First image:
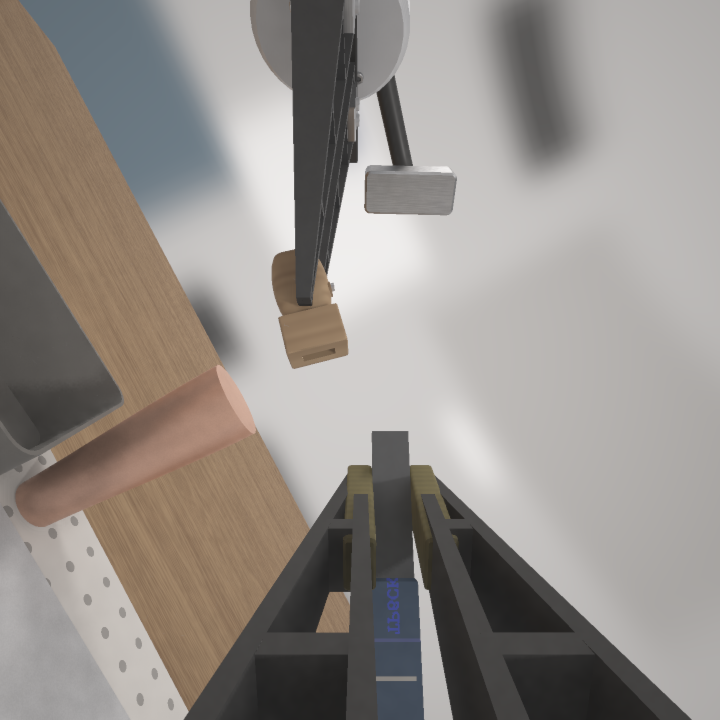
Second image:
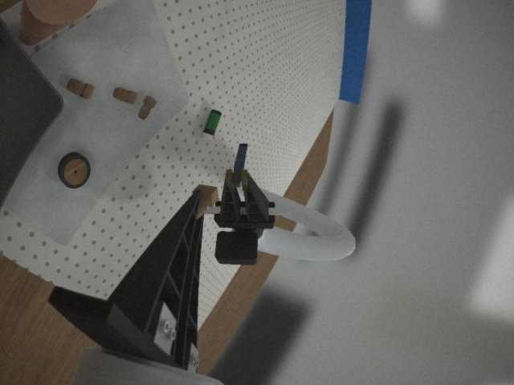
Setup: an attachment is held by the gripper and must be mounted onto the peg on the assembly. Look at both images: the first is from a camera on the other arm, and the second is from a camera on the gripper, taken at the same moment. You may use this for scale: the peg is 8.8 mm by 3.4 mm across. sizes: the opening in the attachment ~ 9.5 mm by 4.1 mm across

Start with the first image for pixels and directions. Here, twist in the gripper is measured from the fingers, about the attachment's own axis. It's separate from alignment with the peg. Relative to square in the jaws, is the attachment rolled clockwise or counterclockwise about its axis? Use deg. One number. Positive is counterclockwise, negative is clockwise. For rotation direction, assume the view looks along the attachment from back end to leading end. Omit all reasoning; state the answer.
0

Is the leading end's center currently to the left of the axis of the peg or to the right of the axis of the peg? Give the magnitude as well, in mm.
18.8 mm left

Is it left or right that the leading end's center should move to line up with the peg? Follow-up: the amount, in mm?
18.8 mm right

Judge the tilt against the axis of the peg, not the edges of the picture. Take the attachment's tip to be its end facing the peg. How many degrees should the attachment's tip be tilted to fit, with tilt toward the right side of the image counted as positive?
-16°

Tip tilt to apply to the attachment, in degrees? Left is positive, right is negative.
+16°

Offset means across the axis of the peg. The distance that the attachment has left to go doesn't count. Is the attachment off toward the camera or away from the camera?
away from the camera

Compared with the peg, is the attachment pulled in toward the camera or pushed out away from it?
Pushed out

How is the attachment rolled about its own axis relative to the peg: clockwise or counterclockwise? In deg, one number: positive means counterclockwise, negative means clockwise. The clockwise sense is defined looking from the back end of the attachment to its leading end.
0
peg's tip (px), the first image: [389, 432]
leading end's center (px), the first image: [319, 354]
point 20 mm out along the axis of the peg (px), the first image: [387, 356]
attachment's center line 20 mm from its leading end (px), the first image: [303, 296]
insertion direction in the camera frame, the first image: [0.00, 0.93, -0.37]
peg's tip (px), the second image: [235, 185]
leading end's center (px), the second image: [208, 191]
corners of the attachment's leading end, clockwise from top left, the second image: [199, 183], [217, 186], [218, 199], [200, 195]
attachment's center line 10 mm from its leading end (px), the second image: [203, 197]
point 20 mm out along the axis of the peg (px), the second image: [232, 198]
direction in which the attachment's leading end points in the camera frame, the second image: [0.30, -0.52, 0.80]
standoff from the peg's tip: 24.4 mm
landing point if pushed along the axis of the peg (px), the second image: [214, 176]
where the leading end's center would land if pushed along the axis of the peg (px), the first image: [315, 439]

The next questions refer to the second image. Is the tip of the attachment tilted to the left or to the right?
The tip is tilted to the right.
